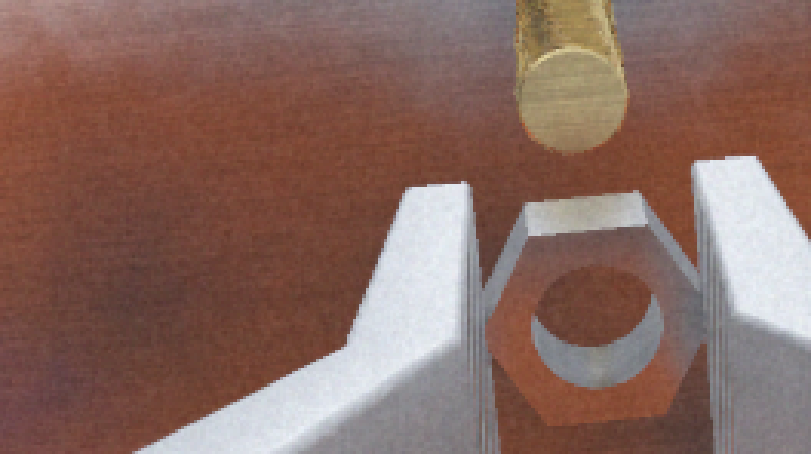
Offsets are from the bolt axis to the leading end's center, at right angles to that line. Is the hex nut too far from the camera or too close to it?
Too far from the camera, by 10 mm.
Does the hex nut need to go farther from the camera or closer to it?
Closer to the camera, by 10 mm.
